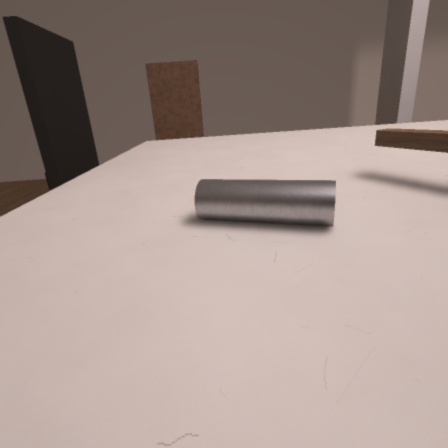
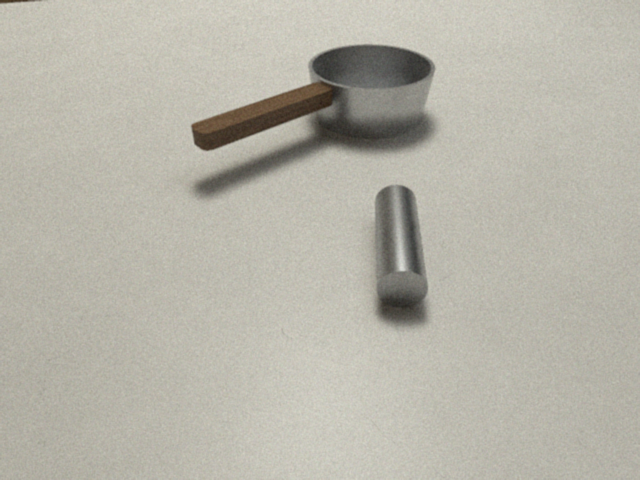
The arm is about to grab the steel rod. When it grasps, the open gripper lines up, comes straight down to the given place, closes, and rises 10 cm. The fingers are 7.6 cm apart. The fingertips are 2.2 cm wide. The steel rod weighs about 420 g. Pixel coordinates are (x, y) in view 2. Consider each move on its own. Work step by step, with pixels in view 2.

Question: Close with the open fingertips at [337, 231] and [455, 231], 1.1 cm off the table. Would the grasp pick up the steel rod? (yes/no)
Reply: Way in: clear.
The fingers overlap it by 1.7 cm from their tips.
Width at the pads: 2.8 cm
Once gripped, the pads press on it head-on.
Weight: about 420 g
Center of mass: [398, 241], 1.4 cm horizontally from the middle of where it's gripped
The pads can hold that.
Answer: yes

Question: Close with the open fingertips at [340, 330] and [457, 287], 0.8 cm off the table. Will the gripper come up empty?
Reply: Way in: clear.
The fingers overlap it by 2.0 cm from their tips.
They meet a corner or a slope.
That's too steep for friction to hold.
Answer: Yes.

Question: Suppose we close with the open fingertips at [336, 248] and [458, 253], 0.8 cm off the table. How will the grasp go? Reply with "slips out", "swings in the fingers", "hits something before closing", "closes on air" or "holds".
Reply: Way in: clear.
The fingers overlap it by 2.0 cm from their tips.
Width at the pads: 2.8 cm
Once gripped, the pads press on it head-on.
Weight: about 420 g
Center of mass: [398, 241], 0.1 cm horizontally from the middle of where it's gripped
The pads can hold that.
Answer: holds

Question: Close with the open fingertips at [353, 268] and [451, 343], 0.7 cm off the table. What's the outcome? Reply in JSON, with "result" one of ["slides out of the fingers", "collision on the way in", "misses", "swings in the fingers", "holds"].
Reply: Way in: clear.
The fingers overlap it by 2.2 cm from their tips.
They meet a corner or a slope.
That's too steep for friction to hold.
Answer: {"result": "slides out of the fingers"}

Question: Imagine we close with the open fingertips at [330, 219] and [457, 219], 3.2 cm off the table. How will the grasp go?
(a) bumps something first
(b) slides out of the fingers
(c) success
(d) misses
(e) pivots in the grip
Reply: Way in: clear.
Between the pads: nothing. They close 0.4 cm short of it.
Answer: d

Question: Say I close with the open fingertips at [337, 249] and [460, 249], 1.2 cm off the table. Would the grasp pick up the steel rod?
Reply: Way in: clear.
The fingers overlap it by 1.6 cm from their tips.
Width at the pads: 2.8 cm
Once gripped, the pads press on it head-on.
Weight: about 420 g
Center of mass: [398, 241], 0.5 cm horizontally from the middle of where it's gripped
The pads can hold that.
Answer: Yes.

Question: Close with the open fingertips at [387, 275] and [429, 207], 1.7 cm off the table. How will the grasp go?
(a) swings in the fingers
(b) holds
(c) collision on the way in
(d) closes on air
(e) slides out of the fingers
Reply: Way in: a finger hits the steel rod at [404, 268].
Answer: c

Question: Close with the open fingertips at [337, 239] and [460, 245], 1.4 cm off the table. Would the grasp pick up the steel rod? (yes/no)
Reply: Way in: clear.
The fingers overlap it by 1.5 cm from their tips.
Width at the pads: 2.8 cm
Once gripped, the pads press on it head-on.
Weight: about 420 g
Center of mass: [398, 241], 0.0 cm horizontally from the middle of where it's gripped
The pads can hold that.
Answer: yes
